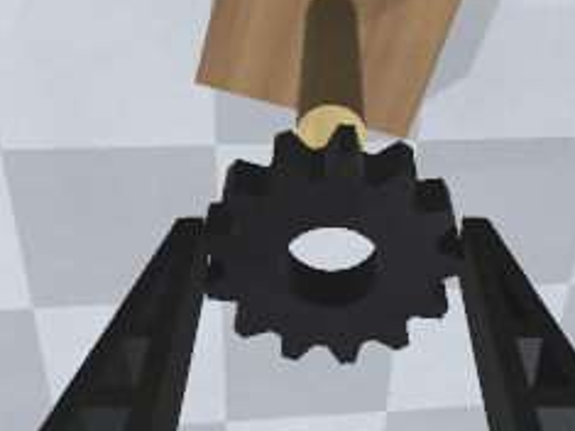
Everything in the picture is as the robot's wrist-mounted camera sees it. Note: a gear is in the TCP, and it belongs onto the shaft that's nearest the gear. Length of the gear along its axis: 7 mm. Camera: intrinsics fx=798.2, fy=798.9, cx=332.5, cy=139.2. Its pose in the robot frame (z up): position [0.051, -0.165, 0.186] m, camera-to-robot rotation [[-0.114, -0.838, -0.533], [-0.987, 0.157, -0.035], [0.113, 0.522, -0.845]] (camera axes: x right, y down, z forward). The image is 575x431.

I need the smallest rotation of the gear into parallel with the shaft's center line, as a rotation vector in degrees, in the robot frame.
[0, 0, 0]
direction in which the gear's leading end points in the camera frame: [0.00, -0.50, 0.87]
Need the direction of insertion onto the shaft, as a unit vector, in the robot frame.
[-0.05, -0.11, -0.99]
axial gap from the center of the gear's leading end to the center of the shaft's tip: 34.4 mm
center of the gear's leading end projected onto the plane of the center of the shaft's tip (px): (331, 112)
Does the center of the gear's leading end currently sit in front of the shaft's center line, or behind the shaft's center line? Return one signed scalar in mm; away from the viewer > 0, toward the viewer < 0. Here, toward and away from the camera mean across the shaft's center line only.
-4.8
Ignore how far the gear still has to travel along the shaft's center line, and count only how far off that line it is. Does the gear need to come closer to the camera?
No.
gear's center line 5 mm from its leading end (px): (331, 256)
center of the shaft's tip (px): (330, 136)
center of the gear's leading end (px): (331, 232)
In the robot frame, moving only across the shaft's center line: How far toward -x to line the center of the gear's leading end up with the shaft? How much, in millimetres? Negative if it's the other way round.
4.8
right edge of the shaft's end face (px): (366, 136)
